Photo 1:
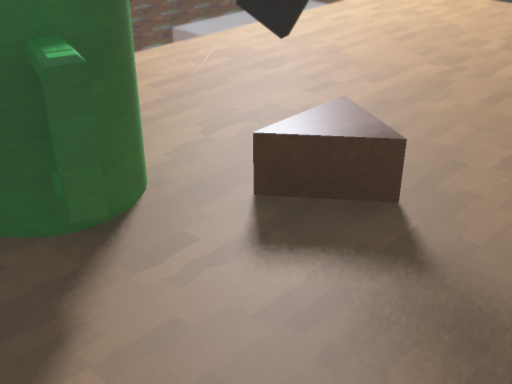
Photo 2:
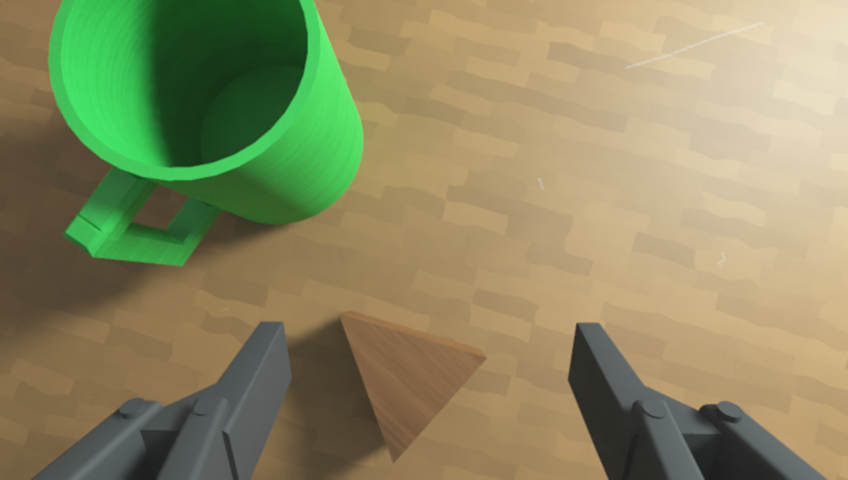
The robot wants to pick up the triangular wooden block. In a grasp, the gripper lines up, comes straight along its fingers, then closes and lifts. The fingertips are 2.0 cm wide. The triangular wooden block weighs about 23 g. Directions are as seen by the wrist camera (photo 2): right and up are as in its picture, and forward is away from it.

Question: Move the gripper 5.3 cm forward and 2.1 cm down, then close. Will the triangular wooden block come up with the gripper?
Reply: Yes.

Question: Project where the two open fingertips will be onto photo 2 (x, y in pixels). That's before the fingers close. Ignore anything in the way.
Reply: (327, 372) and (529, 373)

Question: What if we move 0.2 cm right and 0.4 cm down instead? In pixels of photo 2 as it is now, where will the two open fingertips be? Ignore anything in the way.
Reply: (295, 367) and (579, 368)

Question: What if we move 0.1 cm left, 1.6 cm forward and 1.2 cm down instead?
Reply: (298, 376) and (551, 377)

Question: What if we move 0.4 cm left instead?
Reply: (273, 351) and (557, 352)

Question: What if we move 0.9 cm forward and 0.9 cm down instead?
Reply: (296, 373) and (561, 375)

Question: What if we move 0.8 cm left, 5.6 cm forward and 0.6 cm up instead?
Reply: (307, 302) and (506, 303)

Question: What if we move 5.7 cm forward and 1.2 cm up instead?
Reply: (328, 287) and (527, 288)
